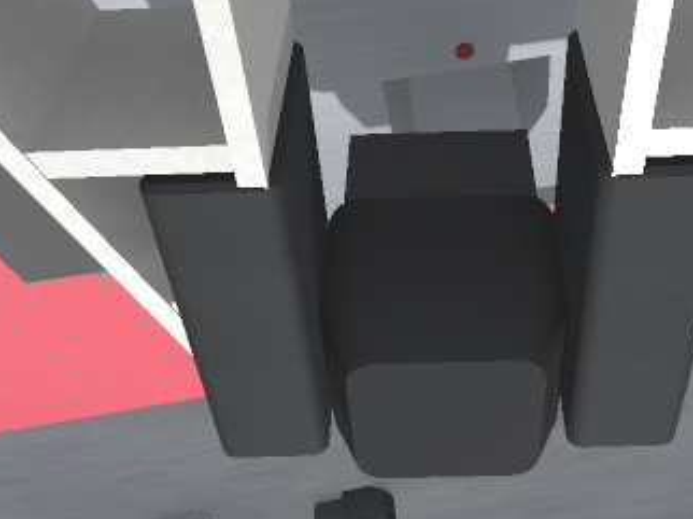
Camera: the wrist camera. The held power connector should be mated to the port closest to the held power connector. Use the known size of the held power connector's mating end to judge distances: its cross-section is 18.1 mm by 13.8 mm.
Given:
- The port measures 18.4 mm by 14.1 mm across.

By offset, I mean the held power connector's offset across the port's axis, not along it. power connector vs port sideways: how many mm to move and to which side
4.5 mm, right

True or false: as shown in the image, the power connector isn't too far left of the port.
False

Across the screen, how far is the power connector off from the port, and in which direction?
4.5 mm to the left

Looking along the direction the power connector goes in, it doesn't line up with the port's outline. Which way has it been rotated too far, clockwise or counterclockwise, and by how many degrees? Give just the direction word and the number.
clockwise 5

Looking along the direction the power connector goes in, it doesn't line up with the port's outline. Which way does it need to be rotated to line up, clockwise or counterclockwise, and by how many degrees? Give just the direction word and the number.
counterclockwise 5

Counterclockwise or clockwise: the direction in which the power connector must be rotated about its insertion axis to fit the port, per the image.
counterclockwise

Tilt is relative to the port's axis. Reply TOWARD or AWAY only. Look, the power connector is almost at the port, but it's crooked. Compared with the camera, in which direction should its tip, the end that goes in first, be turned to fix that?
TOWARD

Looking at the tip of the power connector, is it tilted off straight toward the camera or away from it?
Away

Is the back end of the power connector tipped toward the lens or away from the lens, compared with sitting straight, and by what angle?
Toward the lens, 21°

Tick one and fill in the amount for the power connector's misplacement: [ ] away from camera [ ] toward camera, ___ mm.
Toward camera, 2.6 mm

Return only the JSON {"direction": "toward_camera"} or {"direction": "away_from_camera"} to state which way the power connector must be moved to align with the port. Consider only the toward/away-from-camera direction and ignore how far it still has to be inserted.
{"direction": "away_from_camera"}

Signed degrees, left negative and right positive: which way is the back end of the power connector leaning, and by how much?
-3°

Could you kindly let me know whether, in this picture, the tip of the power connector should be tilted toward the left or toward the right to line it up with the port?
The tip should be tilted toward the left.
